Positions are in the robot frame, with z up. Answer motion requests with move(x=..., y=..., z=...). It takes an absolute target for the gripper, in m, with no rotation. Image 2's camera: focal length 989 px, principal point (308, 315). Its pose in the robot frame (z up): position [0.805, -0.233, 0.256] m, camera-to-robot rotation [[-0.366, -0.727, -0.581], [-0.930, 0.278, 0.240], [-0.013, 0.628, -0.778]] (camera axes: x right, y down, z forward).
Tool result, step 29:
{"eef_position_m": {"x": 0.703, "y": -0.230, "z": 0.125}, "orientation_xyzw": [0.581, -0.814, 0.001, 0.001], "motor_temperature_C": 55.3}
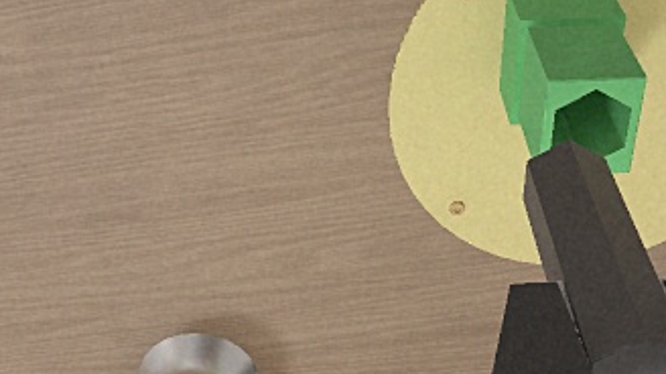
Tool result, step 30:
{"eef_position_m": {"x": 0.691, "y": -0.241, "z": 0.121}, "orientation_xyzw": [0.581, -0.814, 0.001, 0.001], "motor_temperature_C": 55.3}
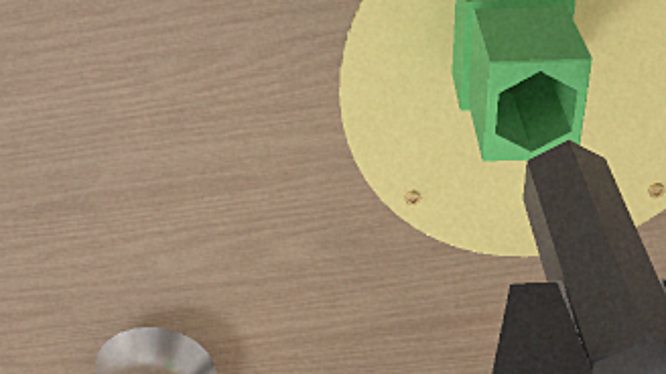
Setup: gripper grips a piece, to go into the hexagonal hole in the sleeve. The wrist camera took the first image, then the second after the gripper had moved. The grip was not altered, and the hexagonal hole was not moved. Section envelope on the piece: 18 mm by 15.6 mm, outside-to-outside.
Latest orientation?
[0.581, -0.814, 0.001, 0.001]
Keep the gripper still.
move(x=0.691, y=-0.241, z=0.121)
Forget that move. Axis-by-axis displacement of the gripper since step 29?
{"x": -0.012, "y": -0.011, "z": -0.004}
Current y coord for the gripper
-0.241
